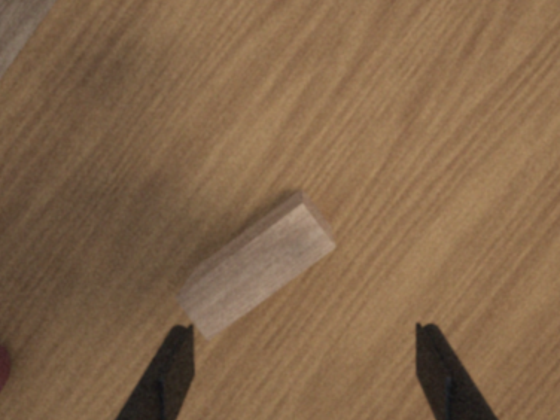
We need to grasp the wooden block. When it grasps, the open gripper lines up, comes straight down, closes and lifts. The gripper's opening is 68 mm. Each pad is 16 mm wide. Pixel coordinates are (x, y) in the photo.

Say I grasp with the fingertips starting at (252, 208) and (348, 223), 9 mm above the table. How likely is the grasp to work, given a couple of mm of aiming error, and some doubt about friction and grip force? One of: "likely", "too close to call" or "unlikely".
too close to call
